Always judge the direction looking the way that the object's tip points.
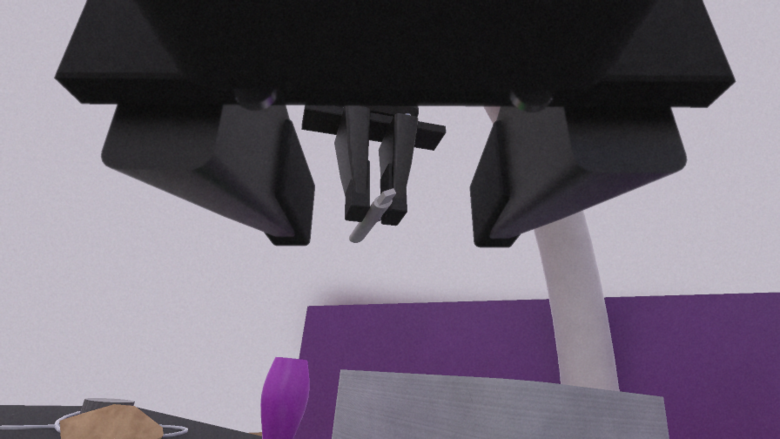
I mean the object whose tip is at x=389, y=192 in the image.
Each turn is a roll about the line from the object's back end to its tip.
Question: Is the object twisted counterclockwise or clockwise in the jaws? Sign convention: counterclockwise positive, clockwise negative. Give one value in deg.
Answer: -27
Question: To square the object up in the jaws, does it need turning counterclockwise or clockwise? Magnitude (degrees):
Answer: counterclockwise, 27°
